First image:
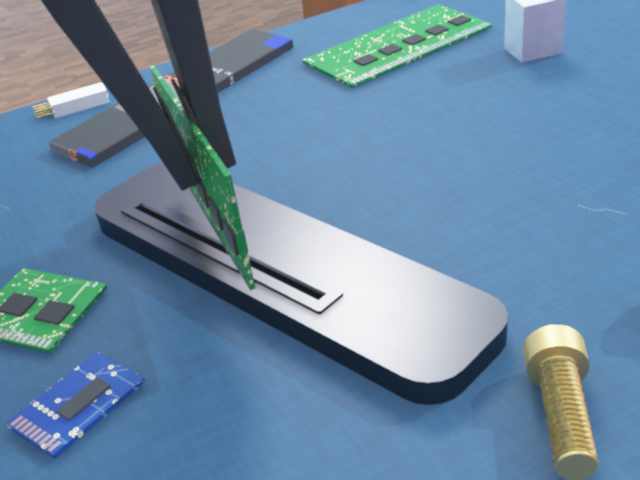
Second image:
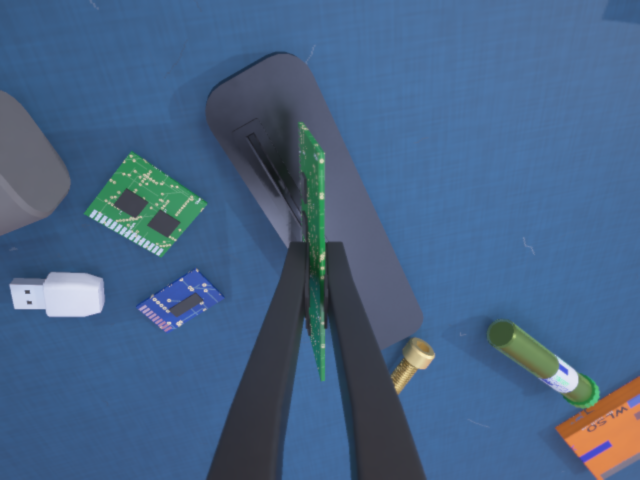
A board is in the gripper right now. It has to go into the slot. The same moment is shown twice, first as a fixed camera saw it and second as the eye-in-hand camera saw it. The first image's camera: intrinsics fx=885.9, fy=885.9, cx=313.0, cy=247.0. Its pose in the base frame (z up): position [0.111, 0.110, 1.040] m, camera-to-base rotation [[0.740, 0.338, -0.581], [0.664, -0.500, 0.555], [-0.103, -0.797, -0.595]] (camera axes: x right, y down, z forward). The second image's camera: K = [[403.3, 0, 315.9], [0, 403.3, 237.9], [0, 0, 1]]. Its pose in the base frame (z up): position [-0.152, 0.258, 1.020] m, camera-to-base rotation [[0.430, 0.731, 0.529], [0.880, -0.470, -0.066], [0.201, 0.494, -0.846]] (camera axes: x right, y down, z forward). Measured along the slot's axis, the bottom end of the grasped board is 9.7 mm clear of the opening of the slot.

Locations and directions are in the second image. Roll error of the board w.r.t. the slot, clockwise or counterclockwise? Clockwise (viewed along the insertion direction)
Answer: clockwise

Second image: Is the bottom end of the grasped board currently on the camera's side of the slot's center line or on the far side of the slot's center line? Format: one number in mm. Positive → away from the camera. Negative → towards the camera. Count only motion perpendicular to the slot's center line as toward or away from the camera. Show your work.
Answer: The second image: leading end at (303, 231), slot at (303, 224)
The first image: leading end at (210, 219), slot at (222, 247)
Let g be the gap along the axis, d the offset away from the second image's camera, and s the offset to the right in the second image
s ≈ -0.7 mm
In the second image it looks 2.4 mm out along the axis: 0.5 g + 0.87 d = 2.4
In the first image it looks 9.2 mm out along the axis: 0.81 g - 0.52 d + 0.27 s = 9.2
Solving: g = 9.8 mm, d = -2.9 mm
Answer: -2.9

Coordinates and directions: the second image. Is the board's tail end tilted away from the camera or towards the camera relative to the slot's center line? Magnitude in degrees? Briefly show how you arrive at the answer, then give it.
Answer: Leading end at (303, 231)
30 mm back along its center line: (318, 273)
If it were straight, that would be at (319, 276)
The difference has a component of 2.8 px towards the camera
At about 2.51 px/mm, that's 2.8 / 2.51 = 1.1 mm
Its tail end leans asin(1.1 / 30) = 2° that way, so its leading end points away from the camera
Answer: 2 deg towards

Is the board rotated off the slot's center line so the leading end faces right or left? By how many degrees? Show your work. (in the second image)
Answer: Leading end at (303, 231)
30 mm back along its center line: (318, 273)
If it were straight, that would be at (319, 276)
The difference has a component of 0.6 px left
At about 3.13 px/mm, that's 0.6 / 3.13 = 0.2 mm
Its tail end leans asin(0.2 / 30) = 0° that way
Answer: 0 deg
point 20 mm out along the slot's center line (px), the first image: (211, 193)
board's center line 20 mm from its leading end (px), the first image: (196, 163)
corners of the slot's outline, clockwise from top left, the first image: (138, 208), (144, 205), (321, 292), (315, 297)
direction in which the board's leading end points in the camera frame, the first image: [0.13, 0.81, 0.57]
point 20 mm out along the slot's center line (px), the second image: (312, 250)
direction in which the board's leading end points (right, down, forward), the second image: [-0.18, -0.47, 0.87]
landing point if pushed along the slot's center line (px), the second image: (299, 219)
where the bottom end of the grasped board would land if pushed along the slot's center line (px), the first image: (215, 244)
